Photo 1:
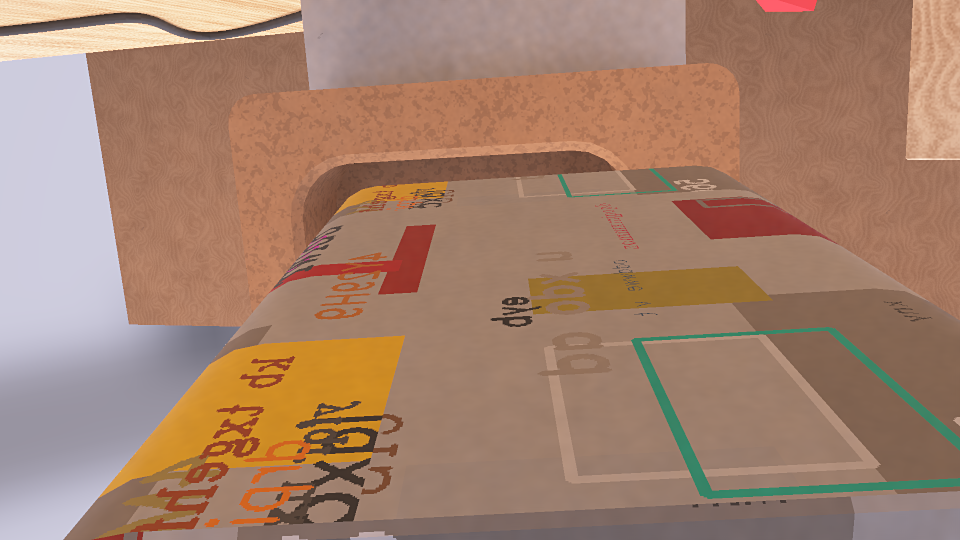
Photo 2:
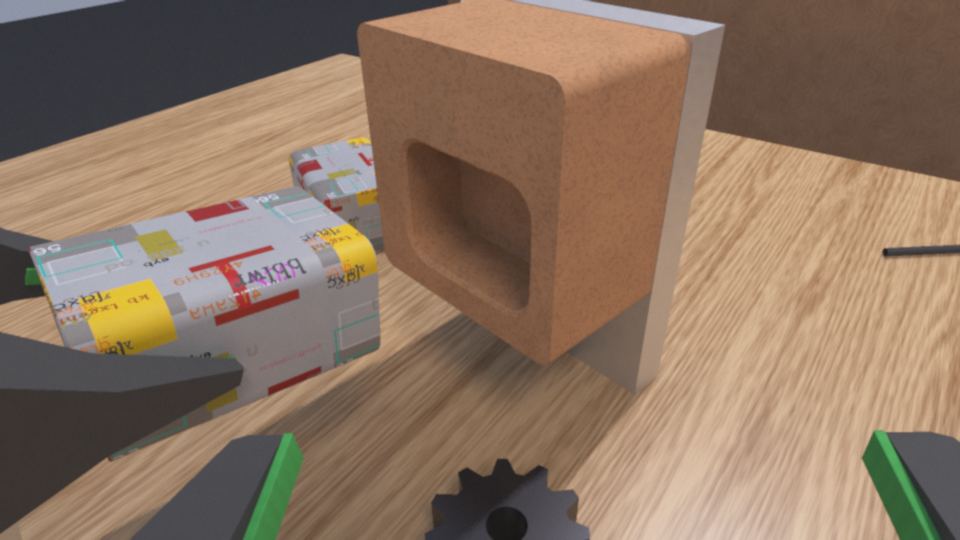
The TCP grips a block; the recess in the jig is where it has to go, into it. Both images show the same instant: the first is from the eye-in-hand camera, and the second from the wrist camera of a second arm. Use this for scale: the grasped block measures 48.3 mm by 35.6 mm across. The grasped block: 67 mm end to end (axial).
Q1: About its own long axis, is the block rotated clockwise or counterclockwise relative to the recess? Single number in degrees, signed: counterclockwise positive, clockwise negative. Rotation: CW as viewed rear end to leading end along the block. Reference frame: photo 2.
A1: 0

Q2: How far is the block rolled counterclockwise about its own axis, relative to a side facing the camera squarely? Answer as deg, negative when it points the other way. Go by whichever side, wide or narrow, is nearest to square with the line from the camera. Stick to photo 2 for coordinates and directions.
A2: -33

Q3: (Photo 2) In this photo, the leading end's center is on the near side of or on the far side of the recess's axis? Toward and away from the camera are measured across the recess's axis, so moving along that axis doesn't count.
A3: Far side

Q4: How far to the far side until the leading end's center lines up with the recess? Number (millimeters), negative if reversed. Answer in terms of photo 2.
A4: -12.4

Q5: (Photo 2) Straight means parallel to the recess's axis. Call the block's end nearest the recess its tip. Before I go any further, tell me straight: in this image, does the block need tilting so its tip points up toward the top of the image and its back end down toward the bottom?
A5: Yes
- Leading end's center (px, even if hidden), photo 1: (541, 319)
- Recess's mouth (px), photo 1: (466, 283)
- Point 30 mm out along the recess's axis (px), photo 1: (445, 334)
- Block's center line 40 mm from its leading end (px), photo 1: (574, 508)
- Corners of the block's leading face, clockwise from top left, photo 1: (331, 191), (742, 165), (733, 436), (364, 455)
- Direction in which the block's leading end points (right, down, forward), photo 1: [0.02, -0.30, 0.95]
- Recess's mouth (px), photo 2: (460, 226)
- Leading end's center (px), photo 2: (335, 265)
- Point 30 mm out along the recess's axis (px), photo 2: (378, 265)
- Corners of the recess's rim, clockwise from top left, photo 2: (399, 136), (528, 194), (524, 322), (411, 251)
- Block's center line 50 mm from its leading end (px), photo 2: (147, 325)
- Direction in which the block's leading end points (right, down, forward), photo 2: [0.77, -0.29, 0.56]
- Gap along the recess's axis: 36.4 mm
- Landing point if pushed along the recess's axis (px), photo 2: (434, 221)
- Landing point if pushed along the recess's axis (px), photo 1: (542, 261)
